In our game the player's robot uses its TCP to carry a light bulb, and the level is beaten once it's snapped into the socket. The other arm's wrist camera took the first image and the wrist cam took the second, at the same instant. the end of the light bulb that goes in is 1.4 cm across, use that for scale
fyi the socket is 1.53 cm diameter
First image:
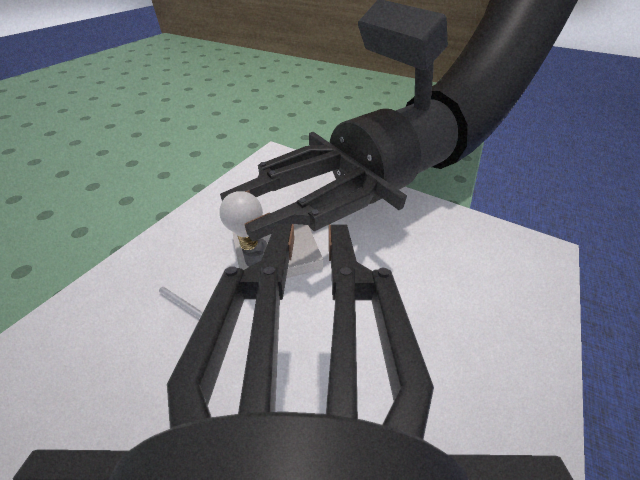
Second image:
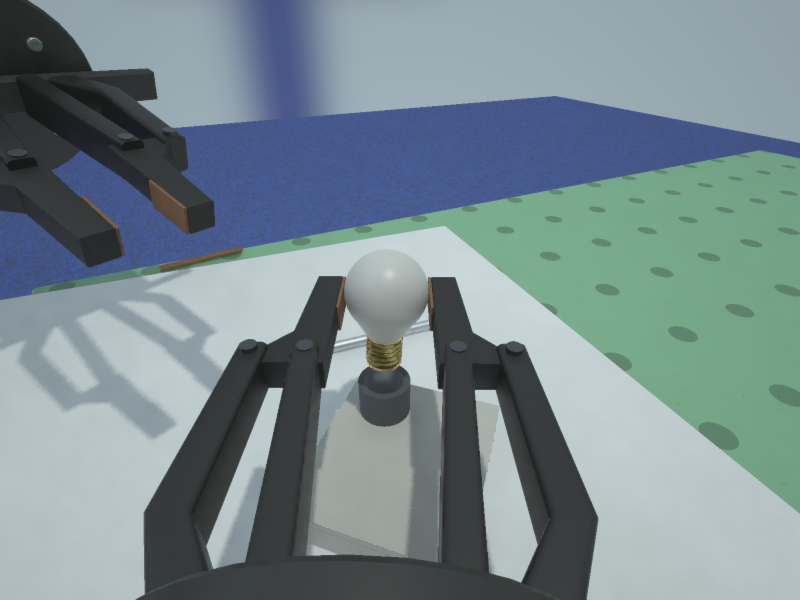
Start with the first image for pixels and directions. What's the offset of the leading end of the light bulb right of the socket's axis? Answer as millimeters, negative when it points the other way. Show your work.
Bottom at (249, 243), socket at (254, 246)
Gap along the axis ≈ 6.4 mm
Pushed straight in, it lands at (250, 249)
Its miss has a component of 4.7 px left
Scale that way ≈ 1.29 px/mm
Offset = 4.7 / 1.29 = 3.6 mm
Final answer: -3.6
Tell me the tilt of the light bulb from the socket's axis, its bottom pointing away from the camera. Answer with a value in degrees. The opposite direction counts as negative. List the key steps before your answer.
If it were straight, the light bulb would be seen about 43° from end-on
It's seen about 46° from end-on
Its tail end leans 46 - 43 = 3° farther from the camera, so its bottom points closer to the camera
Final answer: -3
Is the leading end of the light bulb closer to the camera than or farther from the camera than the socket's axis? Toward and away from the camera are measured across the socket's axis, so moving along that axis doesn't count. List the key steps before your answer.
The first image: bottom at (249, 243), socket at (254, 246)
The second image: bottom at (383, 360), socket at (384, 379)
Let g be the gap along the axis, d the offset away from the first image's camera, and s the offset to the right in the first image
s ≈ -3.6 mm
In the first image it looks 3.1 mm out along the axis: 0.67 g + 0.74 d + 0.01 s = 3.1
In the second image it looks 7.3 mm out along the axis: 0.73 g - 0.26 d - 0.64 s = 7.3
Solving: g = 6.3 mm, d = -1.5 mm
Final answer: Closer
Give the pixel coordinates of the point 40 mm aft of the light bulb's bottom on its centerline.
(239, 202)
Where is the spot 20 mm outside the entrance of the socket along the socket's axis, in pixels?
(250, 229)
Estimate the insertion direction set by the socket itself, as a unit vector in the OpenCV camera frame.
[-0.02, 0.68, 0.74]
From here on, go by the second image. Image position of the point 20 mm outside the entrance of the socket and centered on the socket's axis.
(383, 338)
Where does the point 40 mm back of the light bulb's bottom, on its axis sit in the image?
(387, 270)
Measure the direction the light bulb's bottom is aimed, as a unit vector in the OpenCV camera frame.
[-0.05, 0.83, 0.55]
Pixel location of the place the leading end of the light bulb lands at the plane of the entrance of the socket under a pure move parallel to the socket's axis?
(384, 372)
